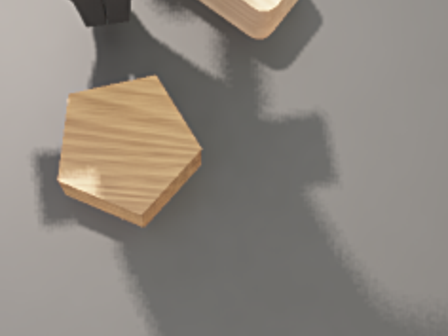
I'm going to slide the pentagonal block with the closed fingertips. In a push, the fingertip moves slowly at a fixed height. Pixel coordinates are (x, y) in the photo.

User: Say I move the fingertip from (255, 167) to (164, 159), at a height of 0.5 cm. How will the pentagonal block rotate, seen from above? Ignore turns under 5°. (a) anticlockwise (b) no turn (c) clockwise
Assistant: b
